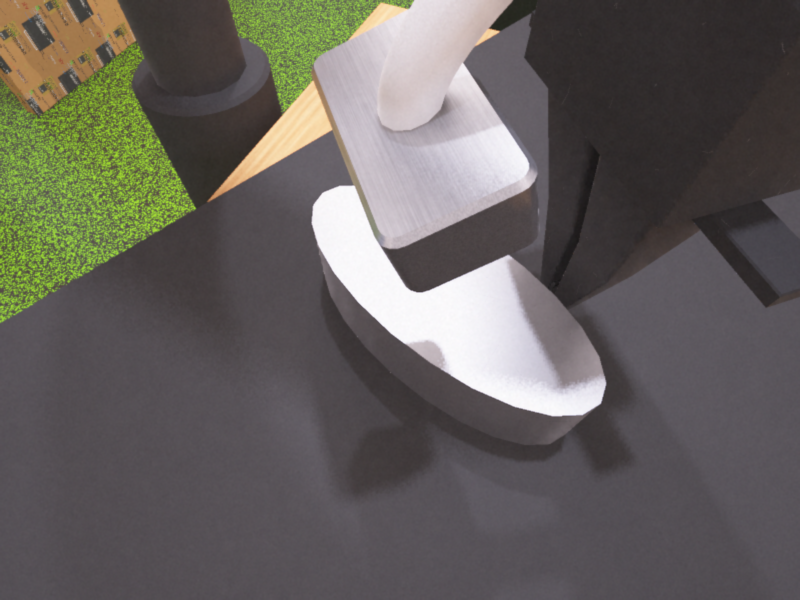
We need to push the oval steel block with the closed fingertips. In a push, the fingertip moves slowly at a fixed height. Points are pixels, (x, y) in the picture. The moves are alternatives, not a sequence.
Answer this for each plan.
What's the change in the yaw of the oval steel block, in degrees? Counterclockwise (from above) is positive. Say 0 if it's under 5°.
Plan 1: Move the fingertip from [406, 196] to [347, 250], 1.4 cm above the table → 24
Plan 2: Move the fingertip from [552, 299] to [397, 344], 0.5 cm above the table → -27
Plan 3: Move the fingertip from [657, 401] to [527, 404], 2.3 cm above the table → -13
